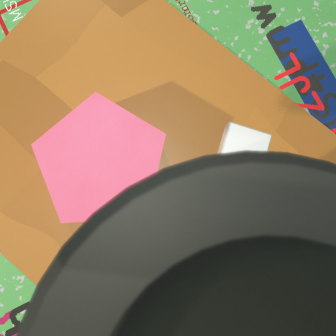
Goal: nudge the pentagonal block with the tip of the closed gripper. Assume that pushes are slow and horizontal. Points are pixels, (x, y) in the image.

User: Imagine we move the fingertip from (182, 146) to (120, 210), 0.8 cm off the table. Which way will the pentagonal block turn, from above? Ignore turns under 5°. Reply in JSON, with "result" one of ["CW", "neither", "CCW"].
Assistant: {"result": "CW"}
